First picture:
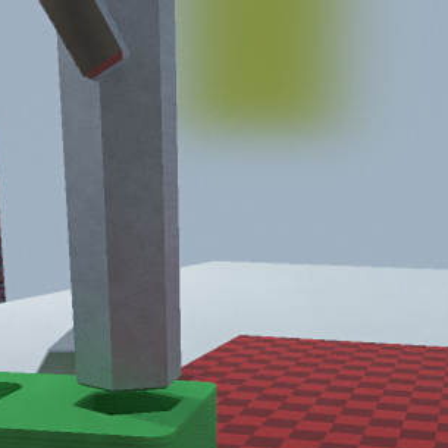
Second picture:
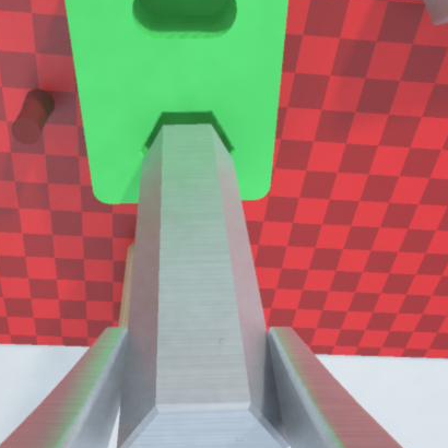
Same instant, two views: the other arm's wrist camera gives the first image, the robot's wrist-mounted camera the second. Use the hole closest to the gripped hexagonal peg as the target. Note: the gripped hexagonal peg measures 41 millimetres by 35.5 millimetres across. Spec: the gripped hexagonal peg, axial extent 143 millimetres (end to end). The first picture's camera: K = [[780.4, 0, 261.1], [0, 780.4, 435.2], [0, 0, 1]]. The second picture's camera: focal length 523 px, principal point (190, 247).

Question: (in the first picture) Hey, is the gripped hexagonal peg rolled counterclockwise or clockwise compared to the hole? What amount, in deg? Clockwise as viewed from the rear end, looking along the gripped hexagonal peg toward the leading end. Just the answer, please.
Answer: 0°
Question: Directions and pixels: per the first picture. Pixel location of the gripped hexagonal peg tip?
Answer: (130, 381)
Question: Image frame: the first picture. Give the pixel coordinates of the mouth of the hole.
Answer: (129, 401)
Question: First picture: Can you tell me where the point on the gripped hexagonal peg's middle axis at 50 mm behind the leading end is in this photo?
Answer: (125, 249)
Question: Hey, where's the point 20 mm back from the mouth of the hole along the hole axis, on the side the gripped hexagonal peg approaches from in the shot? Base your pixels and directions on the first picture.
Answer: (128, 350)
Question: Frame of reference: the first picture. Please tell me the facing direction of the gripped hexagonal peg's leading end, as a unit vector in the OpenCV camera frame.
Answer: [-0.01, 0.96, 0.28]
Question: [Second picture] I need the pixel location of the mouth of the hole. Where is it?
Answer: (187, 151)
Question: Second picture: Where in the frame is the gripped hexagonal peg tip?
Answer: (187, 160)
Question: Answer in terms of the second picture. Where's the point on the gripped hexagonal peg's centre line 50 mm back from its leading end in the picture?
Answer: (191, 224)
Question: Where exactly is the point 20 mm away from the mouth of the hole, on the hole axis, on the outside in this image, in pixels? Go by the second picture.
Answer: (188, 173)
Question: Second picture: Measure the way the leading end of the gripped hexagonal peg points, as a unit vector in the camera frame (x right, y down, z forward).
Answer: [-0.03, -0.61, 0.79]
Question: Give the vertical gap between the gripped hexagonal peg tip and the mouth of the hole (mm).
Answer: 7.8 mm
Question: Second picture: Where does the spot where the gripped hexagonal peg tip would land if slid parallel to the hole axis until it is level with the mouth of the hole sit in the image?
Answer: (187, 152)
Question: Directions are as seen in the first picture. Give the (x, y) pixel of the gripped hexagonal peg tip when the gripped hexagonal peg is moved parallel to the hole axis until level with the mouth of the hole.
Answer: (130, 401)
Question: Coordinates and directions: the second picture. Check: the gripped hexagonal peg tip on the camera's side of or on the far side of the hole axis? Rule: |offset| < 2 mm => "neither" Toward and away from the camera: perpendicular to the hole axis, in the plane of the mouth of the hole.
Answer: neither
